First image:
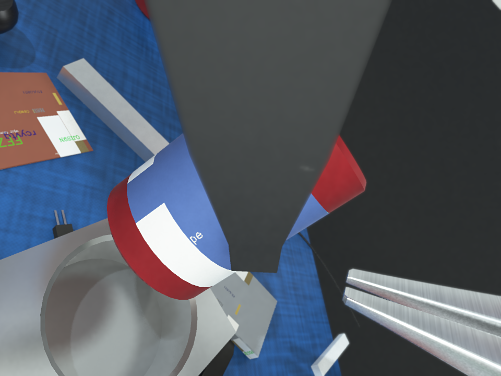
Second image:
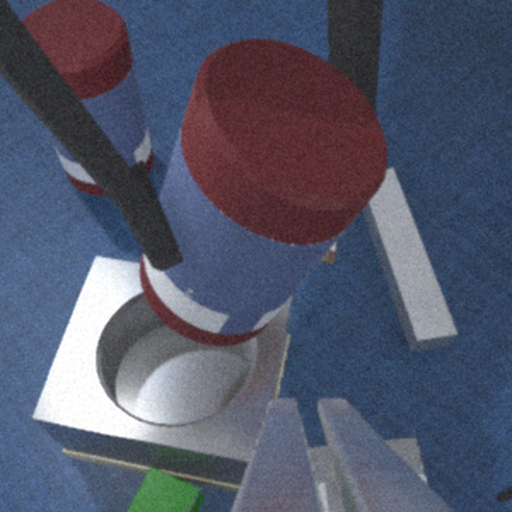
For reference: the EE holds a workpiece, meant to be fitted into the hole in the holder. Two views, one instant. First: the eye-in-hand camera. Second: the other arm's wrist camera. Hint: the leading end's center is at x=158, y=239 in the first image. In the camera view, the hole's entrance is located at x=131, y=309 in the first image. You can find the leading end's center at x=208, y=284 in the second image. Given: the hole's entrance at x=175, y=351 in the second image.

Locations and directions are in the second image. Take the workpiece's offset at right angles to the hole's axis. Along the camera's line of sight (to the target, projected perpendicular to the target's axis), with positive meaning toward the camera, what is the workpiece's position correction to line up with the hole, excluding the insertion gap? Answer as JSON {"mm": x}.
{"mm": 12}
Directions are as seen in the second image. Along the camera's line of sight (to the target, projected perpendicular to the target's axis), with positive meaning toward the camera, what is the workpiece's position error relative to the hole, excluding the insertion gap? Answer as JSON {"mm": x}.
{"mm": -12}
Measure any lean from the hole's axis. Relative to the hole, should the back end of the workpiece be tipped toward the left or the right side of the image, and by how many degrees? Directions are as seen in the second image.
Toward the left side, 21 degrees
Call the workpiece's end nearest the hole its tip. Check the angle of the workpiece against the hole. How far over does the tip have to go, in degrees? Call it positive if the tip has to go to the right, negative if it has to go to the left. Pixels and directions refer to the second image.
+21°
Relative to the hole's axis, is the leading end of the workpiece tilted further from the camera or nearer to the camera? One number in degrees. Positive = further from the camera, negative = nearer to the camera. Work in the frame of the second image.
+6
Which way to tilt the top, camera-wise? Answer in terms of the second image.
Away from the camera.
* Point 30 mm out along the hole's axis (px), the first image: x=173, y=288
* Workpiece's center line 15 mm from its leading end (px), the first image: x=187, y=219
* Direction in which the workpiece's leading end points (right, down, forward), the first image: [-0.80, 0.55, 0.23]
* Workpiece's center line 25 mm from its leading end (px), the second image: x=231, y=243
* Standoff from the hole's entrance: 22 mm
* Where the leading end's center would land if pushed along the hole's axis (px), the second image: x=213, y=317
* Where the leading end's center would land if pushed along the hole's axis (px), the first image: x=130, y=258
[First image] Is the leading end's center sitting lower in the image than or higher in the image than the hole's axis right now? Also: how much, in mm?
18 mm higher
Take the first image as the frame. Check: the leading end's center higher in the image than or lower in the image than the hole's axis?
Higher
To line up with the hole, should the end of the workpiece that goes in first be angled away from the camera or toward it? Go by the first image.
away
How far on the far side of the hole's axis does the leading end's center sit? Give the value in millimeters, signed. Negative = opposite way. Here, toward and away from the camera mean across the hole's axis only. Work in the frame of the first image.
+11
